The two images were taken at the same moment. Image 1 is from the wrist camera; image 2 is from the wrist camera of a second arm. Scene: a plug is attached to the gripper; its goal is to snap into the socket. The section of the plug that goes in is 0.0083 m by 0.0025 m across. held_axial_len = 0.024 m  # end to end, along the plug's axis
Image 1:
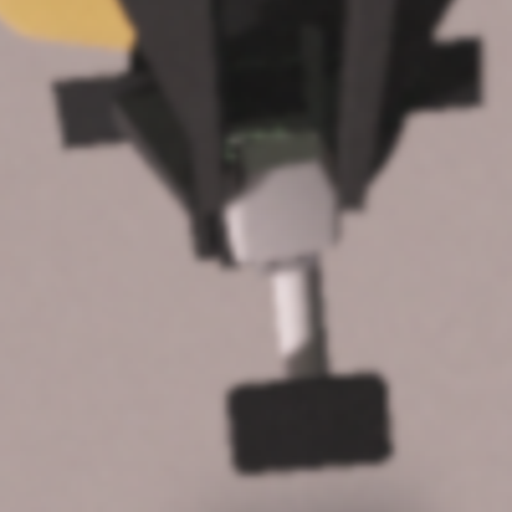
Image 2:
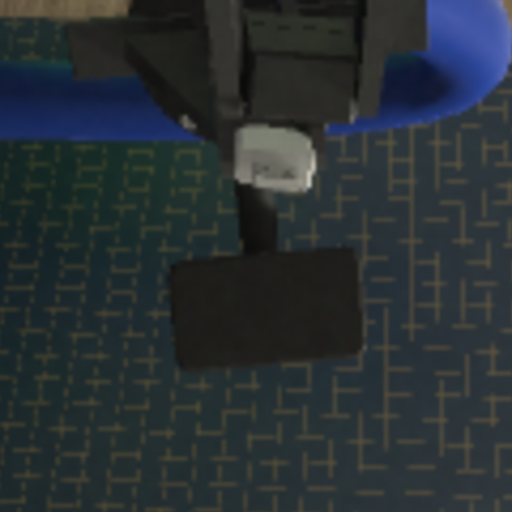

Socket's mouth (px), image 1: (259, 146)
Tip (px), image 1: (286, 266)
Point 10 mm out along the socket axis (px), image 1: (257, 99)
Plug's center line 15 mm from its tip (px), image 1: (283, 199)
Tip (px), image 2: (275, 183)
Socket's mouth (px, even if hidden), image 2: (291, 46)
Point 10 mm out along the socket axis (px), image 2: (287, 31)
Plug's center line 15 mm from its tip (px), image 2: (272, 154)
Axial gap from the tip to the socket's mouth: 4.7 mm
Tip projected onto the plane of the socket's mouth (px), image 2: (277, 193)
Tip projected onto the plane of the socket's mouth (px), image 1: (286, 285)
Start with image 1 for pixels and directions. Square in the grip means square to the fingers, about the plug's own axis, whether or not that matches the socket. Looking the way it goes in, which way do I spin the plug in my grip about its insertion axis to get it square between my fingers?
Clockwise
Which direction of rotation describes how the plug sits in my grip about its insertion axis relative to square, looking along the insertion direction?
Counterclockwise
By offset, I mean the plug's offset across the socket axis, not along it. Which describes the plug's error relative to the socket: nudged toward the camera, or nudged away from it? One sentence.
It's nudged toward the camera.
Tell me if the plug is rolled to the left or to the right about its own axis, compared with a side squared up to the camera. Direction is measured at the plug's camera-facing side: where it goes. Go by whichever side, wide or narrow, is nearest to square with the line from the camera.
Right
